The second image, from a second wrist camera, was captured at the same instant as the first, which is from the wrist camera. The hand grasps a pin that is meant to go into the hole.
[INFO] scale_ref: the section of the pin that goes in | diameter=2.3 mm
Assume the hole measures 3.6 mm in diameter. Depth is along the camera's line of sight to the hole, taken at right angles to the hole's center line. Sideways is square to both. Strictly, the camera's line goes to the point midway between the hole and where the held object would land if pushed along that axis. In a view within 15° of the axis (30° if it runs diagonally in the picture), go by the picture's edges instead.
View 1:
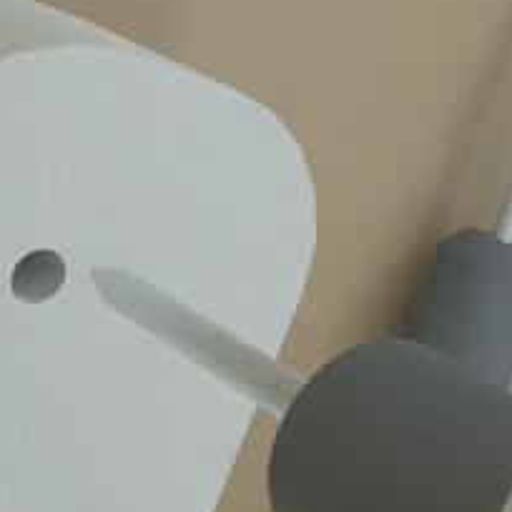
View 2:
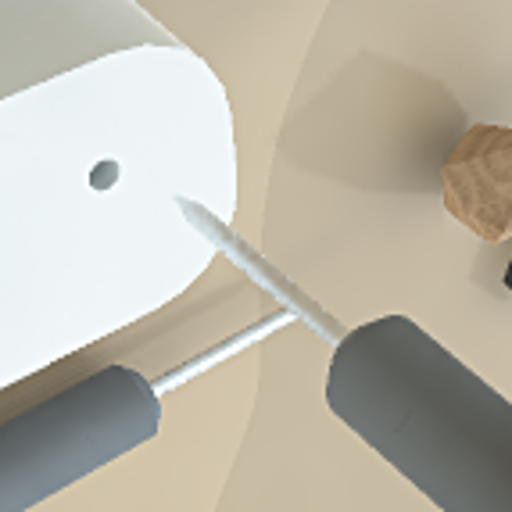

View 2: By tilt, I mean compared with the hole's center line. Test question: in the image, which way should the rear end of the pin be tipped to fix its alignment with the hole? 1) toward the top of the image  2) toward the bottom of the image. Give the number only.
2

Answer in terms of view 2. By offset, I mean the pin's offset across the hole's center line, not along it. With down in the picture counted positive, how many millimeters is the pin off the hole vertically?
-3 mm

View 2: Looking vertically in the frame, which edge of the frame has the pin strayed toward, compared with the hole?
The top edge

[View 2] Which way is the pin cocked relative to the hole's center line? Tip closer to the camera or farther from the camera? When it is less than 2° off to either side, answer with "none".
none

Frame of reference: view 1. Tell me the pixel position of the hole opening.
[38, 276]

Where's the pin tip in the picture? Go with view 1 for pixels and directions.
[92, 270]

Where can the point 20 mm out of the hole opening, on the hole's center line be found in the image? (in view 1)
[197, 387]

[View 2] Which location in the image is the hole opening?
[104, 174]

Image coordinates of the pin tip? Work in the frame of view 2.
[174, 195]

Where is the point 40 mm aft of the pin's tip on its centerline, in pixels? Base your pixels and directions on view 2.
[449, 433]

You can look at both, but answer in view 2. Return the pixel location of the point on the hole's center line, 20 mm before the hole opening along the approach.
[225, 289]

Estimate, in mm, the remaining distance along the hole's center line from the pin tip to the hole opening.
8 mm

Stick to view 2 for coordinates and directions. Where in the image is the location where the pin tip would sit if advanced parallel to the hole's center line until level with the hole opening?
[125, 149]

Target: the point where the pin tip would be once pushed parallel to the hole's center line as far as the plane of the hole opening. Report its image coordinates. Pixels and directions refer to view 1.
[31, 230]

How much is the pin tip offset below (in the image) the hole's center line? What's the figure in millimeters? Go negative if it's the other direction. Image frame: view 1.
-2
